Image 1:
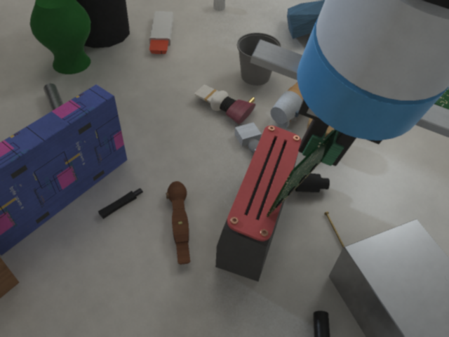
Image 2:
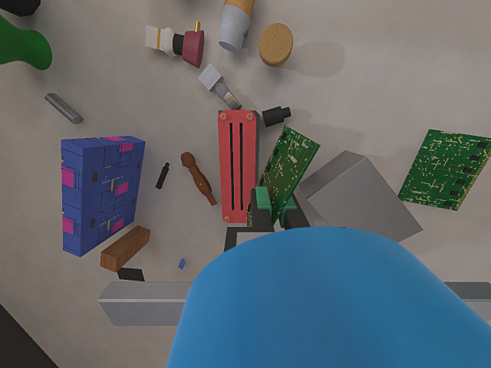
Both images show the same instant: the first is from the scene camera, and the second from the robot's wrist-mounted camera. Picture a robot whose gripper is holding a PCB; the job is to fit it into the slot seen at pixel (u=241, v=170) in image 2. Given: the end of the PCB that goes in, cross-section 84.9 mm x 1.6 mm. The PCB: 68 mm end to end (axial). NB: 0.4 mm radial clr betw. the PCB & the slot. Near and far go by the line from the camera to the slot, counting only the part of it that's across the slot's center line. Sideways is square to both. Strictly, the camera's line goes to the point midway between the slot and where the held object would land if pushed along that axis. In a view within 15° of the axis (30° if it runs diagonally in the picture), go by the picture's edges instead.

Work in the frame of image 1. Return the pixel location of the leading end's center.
x=301, y=181
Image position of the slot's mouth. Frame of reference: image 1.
x=272, y=176
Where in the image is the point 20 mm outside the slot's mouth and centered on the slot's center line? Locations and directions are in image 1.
x=280, y=161
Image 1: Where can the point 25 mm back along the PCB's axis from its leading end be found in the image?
x=311, y=165
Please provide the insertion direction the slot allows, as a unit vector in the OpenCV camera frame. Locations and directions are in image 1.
[-0.18, 0.60, 0.78]
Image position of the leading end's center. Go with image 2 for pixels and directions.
x=264, y=170
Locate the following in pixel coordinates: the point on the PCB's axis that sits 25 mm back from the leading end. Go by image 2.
x=268, y=181
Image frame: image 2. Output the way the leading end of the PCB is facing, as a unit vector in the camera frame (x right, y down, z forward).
[-0.01, -0.41, 0.91]
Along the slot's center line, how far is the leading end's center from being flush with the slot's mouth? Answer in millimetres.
5 mm
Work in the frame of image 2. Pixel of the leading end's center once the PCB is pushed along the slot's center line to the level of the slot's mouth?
x=263, y=168
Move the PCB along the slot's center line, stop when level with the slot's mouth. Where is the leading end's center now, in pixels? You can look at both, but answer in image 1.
x=298, y=185
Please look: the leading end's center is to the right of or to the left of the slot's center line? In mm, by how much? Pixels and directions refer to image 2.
21 mm right
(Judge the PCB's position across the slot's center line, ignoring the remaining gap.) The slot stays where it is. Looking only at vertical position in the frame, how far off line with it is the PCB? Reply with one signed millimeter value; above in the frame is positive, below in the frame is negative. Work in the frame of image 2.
+2 mm
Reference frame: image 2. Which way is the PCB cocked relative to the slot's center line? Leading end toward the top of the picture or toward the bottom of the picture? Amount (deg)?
8° up
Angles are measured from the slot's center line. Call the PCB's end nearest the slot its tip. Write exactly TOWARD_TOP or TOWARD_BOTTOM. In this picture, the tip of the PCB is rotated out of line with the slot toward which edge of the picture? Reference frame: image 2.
TOWARD_TOP
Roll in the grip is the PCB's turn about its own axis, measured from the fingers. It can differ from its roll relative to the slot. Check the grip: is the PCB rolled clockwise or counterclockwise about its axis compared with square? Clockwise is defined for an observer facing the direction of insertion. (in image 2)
clockwise
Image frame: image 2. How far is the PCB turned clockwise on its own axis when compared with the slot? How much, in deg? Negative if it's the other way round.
22
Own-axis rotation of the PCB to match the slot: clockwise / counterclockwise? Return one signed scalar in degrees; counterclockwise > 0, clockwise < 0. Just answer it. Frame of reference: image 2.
22
